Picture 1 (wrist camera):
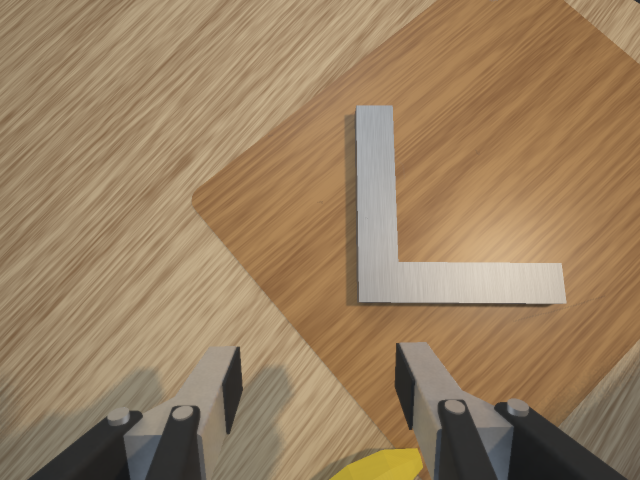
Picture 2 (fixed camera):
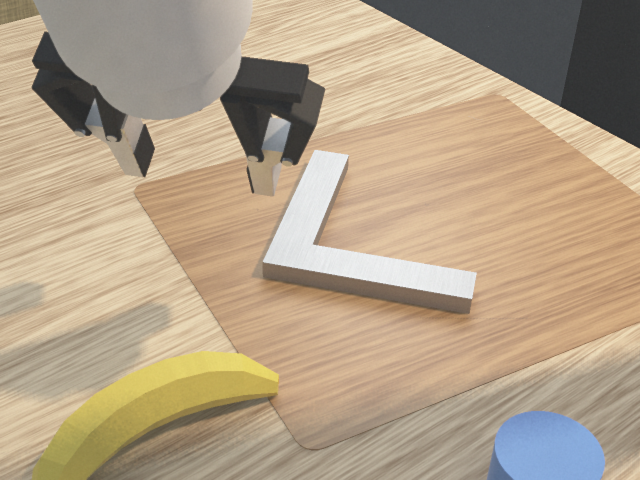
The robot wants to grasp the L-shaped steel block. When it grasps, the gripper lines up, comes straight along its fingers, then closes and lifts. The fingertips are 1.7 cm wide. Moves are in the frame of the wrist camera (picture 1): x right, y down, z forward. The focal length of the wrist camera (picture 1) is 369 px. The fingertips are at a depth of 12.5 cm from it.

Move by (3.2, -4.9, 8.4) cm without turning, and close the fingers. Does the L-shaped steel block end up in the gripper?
Yes

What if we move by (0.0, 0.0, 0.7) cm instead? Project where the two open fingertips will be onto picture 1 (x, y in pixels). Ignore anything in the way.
(245, 361) and (391, 358)

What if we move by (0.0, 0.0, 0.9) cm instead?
(248, 359) and (391, 356)

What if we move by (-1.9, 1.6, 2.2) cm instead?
(205, 389) and (335, 386)

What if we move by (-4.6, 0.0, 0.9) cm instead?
(121, 358) and (264, 355)

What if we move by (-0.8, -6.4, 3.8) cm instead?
(241, 192) and (359, 190)

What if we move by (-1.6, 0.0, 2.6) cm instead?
(216, 346) and (344, 343)

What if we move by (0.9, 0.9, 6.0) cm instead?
(284, 344) and (388, 342)
